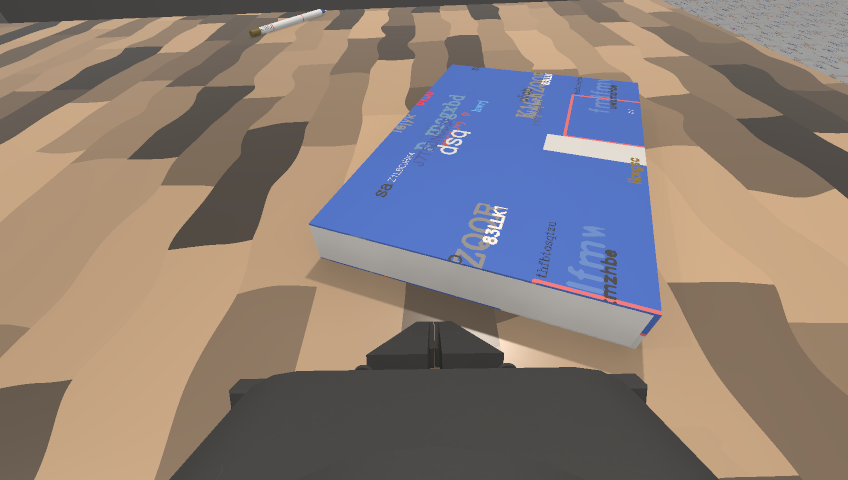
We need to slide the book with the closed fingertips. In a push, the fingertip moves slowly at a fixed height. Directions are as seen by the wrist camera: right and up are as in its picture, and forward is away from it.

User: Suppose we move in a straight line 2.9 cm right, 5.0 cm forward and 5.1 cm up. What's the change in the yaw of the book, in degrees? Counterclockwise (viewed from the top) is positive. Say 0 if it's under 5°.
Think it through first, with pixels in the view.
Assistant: The push goes from (434, 330) to (485, 212).
In the view, it goes mostly up.
The center of mass is at (509, 153). Projected to the push's height, it's at (508, 163).
The push's line passes through the center of mass.
Pushing up, through the center of mass, slides it with almost no turn.
Answer: 0

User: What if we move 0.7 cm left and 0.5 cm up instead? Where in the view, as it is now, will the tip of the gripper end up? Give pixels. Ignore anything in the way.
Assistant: (416, 318)
